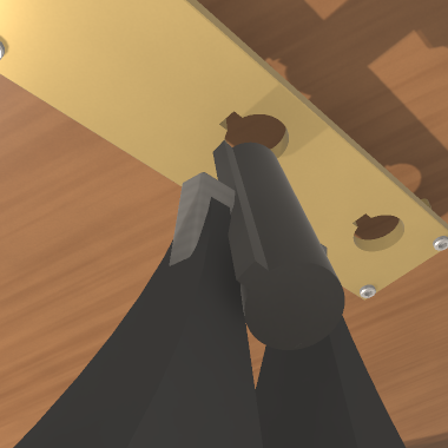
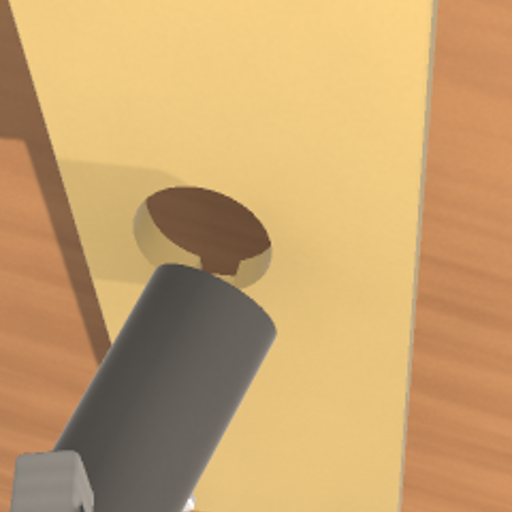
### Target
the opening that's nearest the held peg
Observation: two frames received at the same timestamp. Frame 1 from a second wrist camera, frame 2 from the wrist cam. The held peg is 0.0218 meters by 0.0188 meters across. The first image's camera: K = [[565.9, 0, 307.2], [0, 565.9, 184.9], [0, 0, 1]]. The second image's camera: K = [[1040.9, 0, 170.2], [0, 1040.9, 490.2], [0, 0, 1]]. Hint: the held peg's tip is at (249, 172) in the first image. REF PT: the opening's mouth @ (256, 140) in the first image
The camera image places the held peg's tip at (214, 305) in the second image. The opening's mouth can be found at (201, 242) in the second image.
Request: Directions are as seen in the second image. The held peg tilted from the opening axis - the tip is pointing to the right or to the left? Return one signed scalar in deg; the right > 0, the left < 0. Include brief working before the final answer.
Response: Tip at (214, 305)
30 mm back along its center line: (108, 496)
If it were straight, that would be at (153, 488)
The difference has a component of 39.8 px to the left
At about 7.92 px/mm, that's 39.8 / 7.92 = 5.0 mm
Its back end leans asin(5.0 / 30) = 10° that way, so its tip points to the right
Answer: 10

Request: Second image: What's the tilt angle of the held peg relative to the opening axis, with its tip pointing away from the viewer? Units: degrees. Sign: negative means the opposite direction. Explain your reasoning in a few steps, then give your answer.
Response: If it were straight, the held peg would be seen about 51° from end-on
It's seen about 69° from end-on
Its back end leans 69 - 51 = 18° away from the viewer, so its tip points toward the viewer
Answer: -18

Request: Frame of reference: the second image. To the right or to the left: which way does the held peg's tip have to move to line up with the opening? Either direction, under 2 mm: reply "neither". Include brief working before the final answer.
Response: Tip at (214, 305), opening at (201, 242)
Gap along the axis ≈ 11.1 mm
Pushed straight in, it lands at (234, 246)
Its miss has a component of 32.3 px to the right
Scale that way ≈ 7.06 px/mm
Offset = 32.3 / 7.06 = 4.6 mm
Answer: Left
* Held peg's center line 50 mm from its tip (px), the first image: (274, 246)
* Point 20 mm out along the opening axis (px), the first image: (264, 182)
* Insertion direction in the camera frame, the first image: [-0.18, -0.66, 0.73]
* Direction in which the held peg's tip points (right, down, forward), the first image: [-0.21, -0.35, 0.91]
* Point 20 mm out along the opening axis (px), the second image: (163, 350)
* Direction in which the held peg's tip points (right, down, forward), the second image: [0.47, -0.86, 0.18]
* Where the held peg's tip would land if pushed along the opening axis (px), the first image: (245, 149)

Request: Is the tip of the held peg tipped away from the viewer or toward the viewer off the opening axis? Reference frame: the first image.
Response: Away

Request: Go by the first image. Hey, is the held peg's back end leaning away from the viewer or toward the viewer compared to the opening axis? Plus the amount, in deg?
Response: Toward, 20°
